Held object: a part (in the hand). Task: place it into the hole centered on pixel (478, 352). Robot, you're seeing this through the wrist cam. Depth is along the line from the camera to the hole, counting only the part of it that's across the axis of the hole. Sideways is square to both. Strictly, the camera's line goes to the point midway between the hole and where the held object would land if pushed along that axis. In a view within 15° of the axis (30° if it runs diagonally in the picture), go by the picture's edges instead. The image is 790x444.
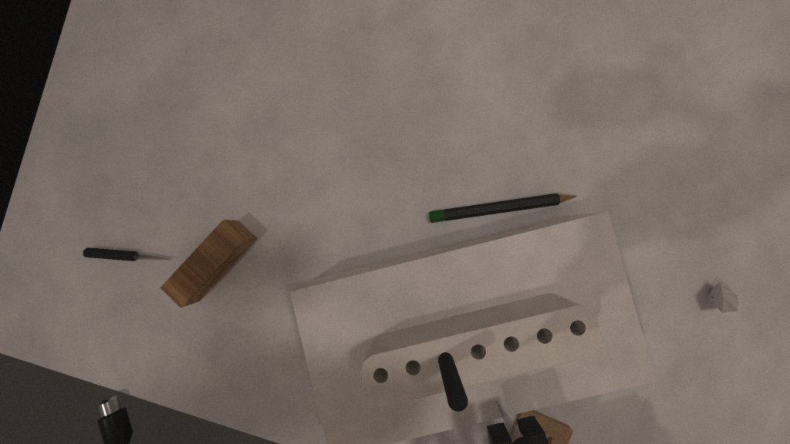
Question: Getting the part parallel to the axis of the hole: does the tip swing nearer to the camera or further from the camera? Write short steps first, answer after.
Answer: If it were straight, the part would be seen about 31° from end-on
It's seen about 29° from end-on
Its rear end leans 31 - 29 = 2° nearer to the camera, so its tip points further from the camera
Answer: nearer

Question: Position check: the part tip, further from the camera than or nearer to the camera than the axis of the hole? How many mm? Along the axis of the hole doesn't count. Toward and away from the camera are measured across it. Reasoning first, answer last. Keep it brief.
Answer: Tip at [496, 401], hole at [478, 352]
Gap along the axis ≈ 36.6 mm
Pushed straight in, it lands at [478, 367]
Its miss has a component of 13.8 px further from the camera
Scale that way ≈ 1.76 px/mm
Offset = 13.8 / 1.76 = 7.8 mm
Answer: further, 7.8 mm

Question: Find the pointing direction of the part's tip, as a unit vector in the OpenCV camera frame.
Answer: [0.04, 0.06, 1.00]

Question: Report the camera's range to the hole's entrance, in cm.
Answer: 20.5 cm

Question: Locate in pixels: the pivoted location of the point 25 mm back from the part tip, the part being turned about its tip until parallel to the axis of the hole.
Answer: [515, 436]

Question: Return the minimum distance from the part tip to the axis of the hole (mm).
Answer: 8.8 mm
